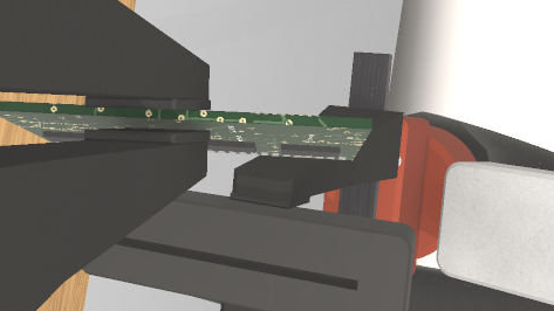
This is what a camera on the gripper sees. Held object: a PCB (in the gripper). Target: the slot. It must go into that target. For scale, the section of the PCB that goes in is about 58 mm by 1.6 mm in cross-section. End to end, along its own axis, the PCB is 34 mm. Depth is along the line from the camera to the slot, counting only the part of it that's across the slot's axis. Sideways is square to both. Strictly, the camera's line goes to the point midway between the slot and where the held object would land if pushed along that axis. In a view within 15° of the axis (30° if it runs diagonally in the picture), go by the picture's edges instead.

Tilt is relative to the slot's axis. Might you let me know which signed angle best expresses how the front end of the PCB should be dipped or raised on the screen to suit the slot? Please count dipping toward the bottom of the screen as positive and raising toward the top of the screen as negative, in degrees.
-6°
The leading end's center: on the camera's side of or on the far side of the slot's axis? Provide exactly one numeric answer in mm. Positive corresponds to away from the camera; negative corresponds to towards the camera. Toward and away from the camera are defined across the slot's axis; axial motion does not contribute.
-10
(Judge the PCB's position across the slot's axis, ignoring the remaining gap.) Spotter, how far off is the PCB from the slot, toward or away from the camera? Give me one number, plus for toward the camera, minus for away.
+10 mm
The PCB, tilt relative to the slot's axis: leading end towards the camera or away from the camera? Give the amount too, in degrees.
15° away
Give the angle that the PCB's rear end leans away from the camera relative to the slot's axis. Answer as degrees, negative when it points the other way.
-15
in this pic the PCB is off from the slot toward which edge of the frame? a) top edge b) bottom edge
a
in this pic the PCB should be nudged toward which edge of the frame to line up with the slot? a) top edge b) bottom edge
b
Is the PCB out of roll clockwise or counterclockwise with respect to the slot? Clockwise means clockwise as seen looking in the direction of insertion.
counterclockwise
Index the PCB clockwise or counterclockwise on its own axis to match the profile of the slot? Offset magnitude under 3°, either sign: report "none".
clockwise
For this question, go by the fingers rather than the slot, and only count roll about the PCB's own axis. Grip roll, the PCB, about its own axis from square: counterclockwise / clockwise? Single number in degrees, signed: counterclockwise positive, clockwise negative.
-1
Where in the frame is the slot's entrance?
(217, 259)
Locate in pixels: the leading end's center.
(196, 147)
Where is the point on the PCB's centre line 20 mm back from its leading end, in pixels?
(182, 129)
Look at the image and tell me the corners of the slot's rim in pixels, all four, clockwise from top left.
(97, 232), (355, 280), (354, 290), (96, 240)
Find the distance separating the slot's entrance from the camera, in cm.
16.3 cm
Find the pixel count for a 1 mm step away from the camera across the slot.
4.4
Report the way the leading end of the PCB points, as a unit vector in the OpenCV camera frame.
[0.19, 0.21, 0.96]
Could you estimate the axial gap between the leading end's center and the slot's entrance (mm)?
17
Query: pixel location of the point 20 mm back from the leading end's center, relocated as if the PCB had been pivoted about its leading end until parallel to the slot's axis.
(158, 152)
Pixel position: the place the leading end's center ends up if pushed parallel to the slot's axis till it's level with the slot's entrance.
(222, 144)
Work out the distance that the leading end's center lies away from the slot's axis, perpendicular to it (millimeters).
25
